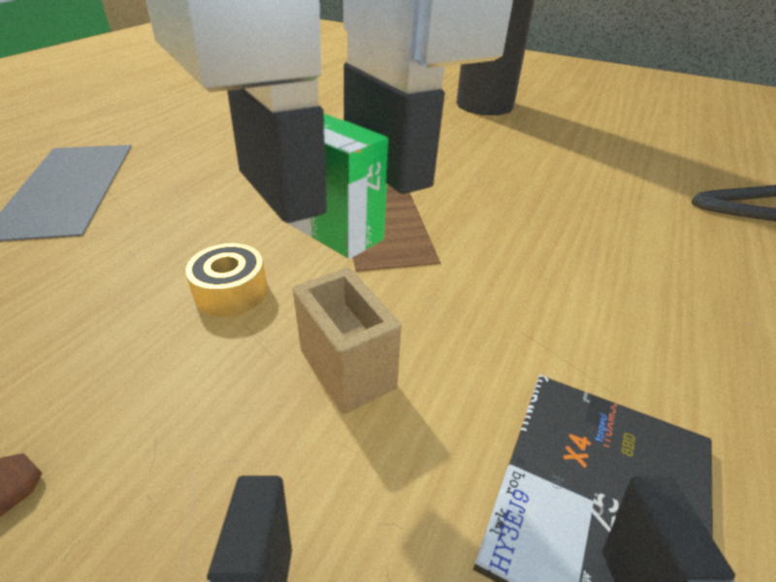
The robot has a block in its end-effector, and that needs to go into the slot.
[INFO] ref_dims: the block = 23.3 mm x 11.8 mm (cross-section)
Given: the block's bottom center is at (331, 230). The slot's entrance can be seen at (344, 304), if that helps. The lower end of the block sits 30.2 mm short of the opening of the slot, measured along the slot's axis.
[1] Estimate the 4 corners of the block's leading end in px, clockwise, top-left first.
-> (281, 220), (317, 205), (383, 240), (348, 260)
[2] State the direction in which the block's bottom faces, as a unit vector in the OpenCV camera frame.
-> [-0.05, 0.78, 0.63]
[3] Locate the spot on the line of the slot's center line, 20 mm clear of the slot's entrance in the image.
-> (342, 249)
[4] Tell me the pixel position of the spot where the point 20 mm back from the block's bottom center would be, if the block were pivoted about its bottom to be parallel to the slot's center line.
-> (327, 152)
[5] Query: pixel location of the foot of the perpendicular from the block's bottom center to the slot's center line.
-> (340, 216)
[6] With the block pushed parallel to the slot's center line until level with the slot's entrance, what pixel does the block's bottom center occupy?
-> (337, 319)
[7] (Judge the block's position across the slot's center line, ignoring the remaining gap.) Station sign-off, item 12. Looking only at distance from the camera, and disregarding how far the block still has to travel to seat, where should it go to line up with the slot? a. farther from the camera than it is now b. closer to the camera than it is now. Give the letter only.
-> a
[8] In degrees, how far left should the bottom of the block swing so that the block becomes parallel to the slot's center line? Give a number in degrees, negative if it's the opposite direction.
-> -2
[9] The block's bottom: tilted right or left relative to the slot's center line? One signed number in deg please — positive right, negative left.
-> -2
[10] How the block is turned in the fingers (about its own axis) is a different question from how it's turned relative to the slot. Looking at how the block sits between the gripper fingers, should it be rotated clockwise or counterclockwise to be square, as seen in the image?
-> Clockwise
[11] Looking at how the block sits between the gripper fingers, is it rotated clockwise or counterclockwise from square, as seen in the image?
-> Counterclockwise
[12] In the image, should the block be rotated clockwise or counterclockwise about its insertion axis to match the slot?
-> clockwise
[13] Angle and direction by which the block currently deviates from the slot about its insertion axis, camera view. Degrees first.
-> 16° counterclockwise
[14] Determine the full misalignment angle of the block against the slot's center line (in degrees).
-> 3 degrees
